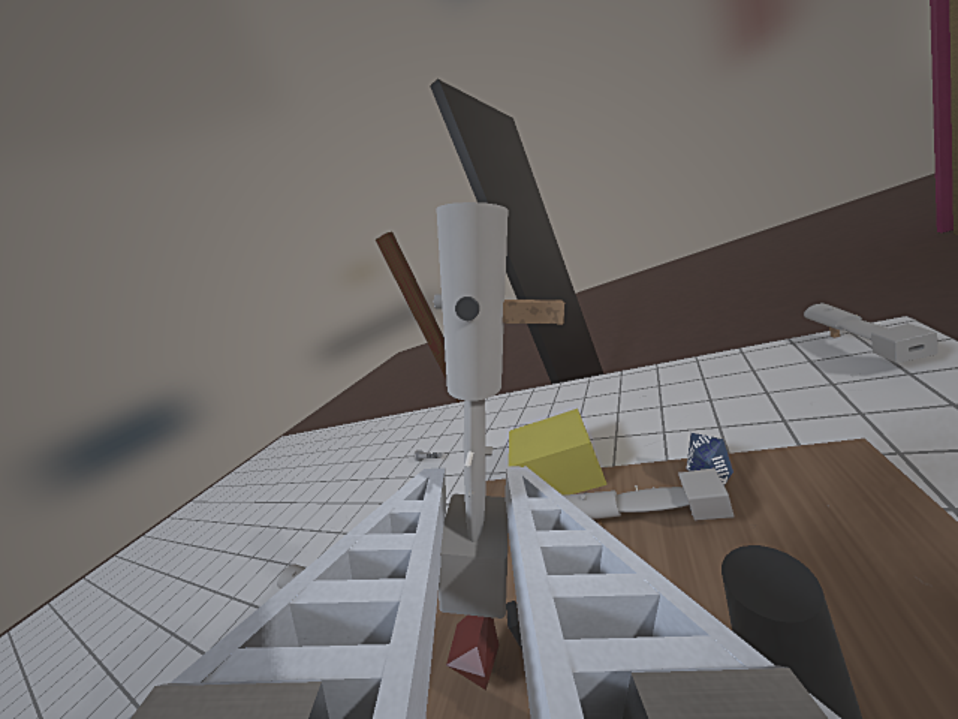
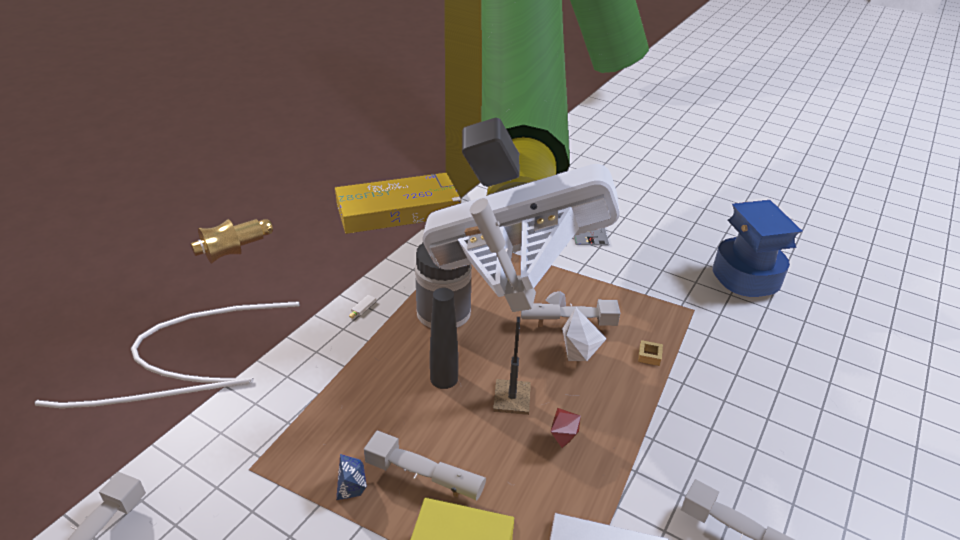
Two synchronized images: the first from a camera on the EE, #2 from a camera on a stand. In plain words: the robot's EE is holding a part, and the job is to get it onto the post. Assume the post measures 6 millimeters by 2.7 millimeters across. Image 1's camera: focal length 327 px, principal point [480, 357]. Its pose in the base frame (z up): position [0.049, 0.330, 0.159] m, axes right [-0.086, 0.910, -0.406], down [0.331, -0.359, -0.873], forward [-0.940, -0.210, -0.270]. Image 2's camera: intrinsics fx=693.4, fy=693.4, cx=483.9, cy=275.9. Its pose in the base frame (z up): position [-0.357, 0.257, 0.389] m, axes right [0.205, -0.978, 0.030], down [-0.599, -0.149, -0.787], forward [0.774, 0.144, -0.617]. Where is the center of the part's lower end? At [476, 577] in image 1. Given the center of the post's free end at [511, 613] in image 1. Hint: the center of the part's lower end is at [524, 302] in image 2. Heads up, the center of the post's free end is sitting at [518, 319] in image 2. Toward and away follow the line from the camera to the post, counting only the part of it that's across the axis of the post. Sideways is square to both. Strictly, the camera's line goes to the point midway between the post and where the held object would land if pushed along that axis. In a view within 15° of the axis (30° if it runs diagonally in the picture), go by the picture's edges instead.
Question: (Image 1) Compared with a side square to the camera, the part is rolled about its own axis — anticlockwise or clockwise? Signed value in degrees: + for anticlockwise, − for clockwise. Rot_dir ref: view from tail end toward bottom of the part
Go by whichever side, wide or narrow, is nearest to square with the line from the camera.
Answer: -7
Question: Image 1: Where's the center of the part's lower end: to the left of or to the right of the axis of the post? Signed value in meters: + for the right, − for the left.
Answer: -0.0028
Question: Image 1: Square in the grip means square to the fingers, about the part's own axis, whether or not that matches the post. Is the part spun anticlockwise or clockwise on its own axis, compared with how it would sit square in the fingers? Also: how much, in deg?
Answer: clockwise, 7°
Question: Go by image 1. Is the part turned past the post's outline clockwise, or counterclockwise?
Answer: clockwise
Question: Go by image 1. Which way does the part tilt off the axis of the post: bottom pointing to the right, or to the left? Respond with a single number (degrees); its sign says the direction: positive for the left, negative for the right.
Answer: 22
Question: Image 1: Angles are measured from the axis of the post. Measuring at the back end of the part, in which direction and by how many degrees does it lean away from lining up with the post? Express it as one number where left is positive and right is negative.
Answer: -22°
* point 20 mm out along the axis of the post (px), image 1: [478, 556]
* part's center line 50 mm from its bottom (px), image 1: [474, 377]
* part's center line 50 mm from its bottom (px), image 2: [496, 243]
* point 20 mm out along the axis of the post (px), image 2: [520, 296]
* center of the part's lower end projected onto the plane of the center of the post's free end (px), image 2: [522, 319]
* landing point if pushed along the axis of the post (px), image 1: [501, 619]
